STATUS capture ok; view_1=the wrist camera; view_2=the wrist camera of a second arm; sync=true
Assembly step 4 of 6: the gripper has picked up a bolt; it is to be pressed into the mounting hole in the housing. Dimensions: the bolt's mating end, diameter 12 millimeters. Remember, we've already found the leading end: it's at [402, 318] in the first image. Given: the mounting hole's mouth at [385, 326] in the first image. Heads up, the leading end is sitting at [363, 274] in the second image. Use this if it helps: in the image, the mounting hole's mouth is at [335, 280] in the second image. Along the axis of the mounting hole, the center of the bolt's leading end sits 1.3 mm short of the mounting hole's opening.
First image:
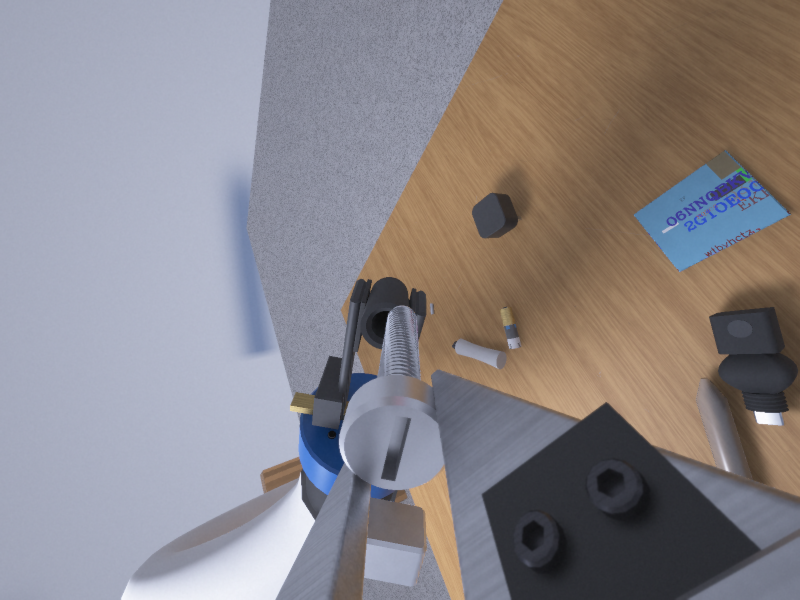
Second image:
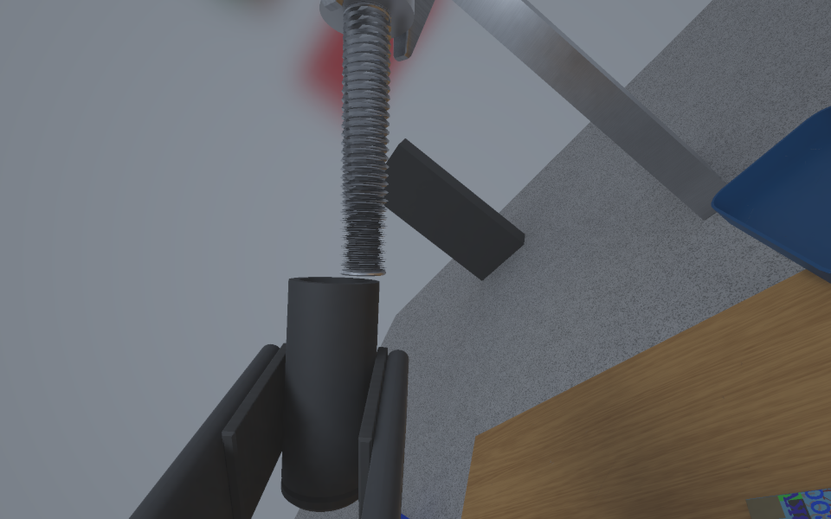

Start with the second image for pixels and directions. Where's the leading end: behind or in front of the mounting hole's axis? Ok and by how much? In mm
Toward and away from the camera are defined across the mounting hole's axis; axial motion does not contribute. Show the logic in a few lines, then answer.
The second image: leading end at [363, 274], mounting hole at [335, 280]
The first image: leading end at [402, 318], mounting hole at [385, 326]
Let g be the gap along the axis, d the offset away from the second image's camera, and s the offset to the right in the second image
s ≈ 6.6 mm
In the second image it looks 1.6 mm out along the axis: 1.0 g + 0.08 d = 1.6
In the first image it looks -3.9 mm out along the axis: 0.36 g - 0.93 d - 0.09 s = -3.9
Solving: g = 1.3 mm, d = 4.0 mm
Answer: Behind, 4.0 mm
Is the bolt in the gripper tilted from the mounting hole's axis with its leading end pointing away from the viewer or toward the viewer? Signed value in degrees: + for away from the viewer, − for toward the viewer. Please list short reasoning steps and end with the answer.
If it were straight, the bolt would be seen about 87° from end-on
It's seen about 85° from end-on
Its back end leans 87 - 85 = 2° toward the viewer, so its leading end points away from the viewer
Answer: 2
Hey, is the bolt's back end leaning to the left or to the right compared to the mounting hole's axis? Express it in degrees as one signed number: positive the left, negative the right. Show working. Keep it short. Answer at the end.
Leading end at [363, 274]
50 mm back along its center line: [366, 71]
If it were straight, that would be at [371, 73]
The difference has a component of 4.8 px to the left
At about 4.1 px/mm, that's 4.8 / 4.1 = 1.2 mm
Its back end leans asin(1.2 / 50) = 1° that way, so its leading end points to the right
Answer: 1
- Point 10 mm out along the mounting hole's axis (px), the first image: [384, 335]
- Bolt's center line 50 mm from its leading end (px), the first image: [398, 387]
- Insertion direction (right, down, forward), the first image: [0.00, -0.28, 0.96]
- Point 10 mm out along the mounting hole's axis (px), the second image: [336, 238]
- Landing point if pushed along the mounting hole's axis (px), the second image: [362, 279]
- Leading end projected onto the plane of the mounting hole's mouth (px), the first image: [402, 317]
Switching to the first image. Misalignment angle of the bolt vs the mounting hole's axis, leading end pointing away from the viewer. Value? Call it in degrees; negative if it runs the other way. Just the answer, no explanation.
-1
